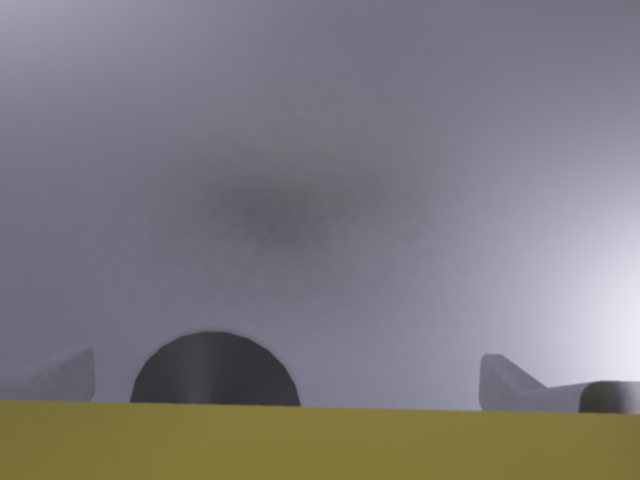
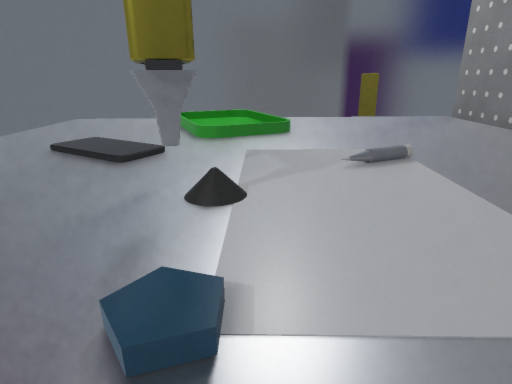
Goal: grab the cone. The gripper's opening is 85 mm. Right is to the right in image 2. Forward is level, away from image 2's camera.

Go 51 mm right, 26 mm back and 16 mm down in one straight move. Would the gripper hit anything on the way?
No.
